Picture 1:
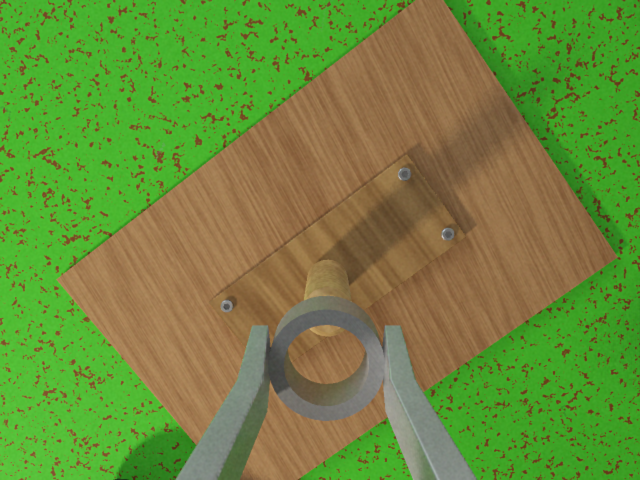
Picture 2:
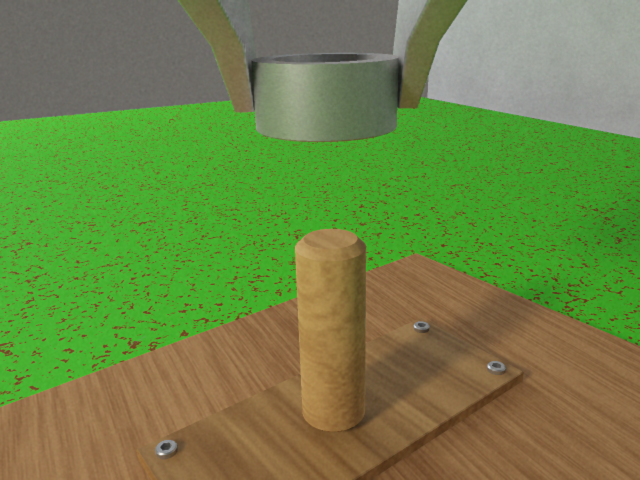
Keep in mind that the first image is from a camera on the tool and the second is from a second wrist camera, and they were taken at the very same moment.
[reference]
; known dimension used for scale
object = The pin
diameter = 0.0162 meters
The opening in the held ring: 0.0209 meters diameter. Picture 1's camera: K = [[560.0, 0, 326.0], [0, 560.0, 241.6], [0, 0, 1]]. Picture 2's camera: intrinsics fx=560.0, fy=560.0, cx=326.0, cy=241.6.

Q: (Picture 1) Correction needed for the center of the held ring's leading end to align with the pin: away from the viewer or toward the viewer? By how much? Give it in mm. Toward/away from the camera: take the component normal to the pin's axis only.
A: toward, 1.9 mm
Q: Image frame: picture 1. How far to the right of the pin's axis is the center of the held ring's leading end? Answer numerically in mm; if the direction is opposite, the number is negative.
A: -0.4
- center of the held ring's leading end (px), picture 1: (326, 347)
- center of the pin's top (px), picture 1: (327, 313)
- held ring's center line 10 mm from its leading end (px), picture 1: (326, 360)
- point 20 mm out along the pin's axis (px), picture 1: (327, 334)
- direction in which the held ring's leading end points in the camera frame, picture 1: [0.00, -0.16, 0.99]
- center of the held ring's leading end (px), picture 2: (326, 127)
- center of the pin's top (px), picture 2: (330, 238)
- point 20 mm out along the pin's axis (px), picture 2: (328, 151)
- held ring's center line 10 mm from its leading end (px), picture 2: (325, 77)
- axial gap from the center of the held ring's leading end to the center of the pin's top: 25.4 mm
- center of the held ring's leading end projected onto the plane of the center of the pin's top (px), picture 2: (328, 241)
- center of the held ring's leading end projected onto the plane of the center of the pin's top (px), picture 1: (326, 319)
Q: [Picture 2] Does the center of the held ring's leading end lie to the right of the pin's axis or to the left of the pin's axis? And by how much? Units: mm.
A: left, 0.4 mm
